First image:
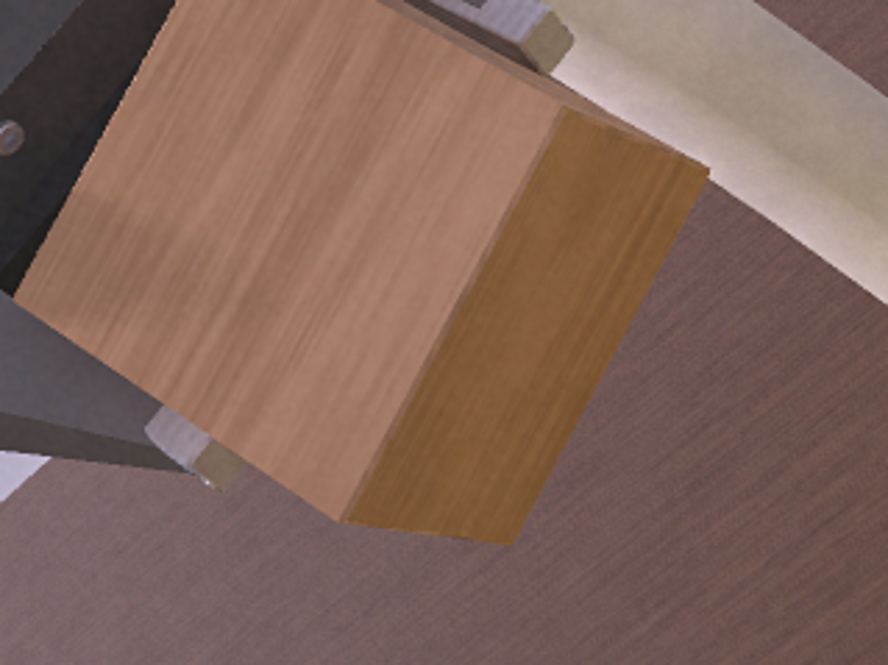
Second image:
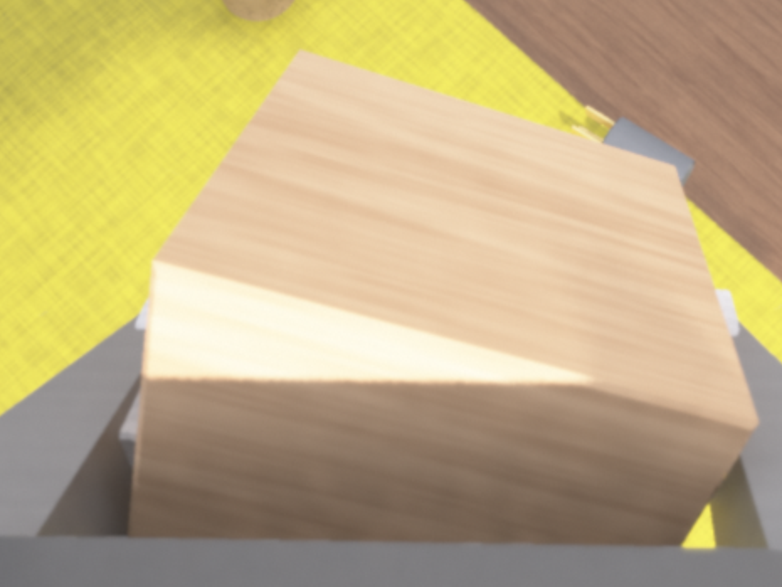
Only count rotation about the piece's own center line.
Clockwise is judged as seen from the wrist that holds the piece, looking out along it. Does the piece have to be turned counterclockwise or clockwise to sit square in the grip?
counterclockwise
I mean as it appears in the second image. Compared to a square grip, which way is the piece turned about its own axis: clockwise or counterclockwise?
clockwise
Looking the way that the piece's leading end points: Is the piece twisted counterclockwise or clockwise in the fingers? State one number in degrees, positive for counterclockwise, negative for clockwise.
-17
